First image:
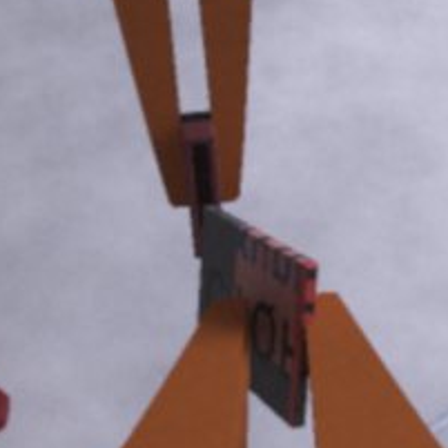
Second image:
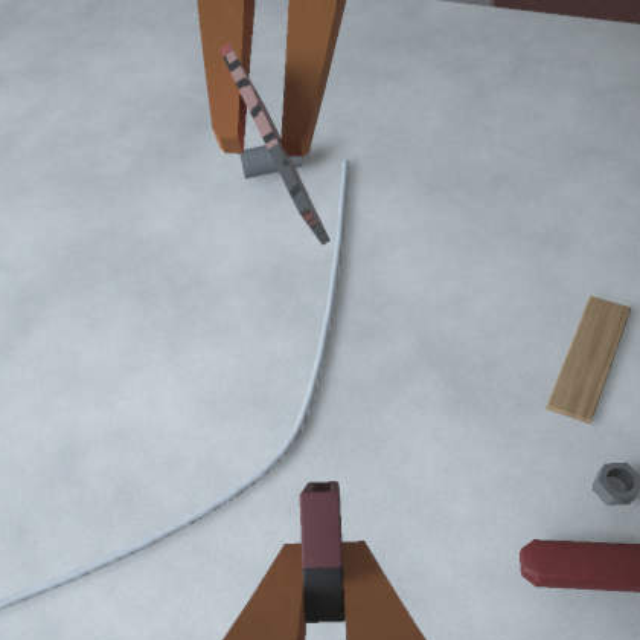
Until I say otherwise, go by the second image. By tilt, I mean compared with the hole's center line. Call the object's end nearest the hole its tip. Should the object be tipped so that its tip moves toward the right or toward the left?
Its tip should move toward the left.

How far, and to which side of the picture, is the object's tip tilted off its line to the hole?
24° to the right

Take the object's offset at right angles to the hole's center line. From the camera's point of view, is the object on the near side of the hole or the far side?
The near side.

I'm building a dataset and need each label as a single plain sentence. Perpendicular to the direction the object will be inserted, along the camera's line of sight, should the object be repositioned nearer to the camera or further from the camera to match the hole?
It should be repositioned further from the camera.

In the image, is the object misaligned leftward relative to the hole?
No

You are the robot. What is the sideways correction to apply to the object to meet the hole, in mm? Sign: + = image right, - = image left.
-1.2 mm

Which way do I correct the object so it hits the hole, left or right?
left
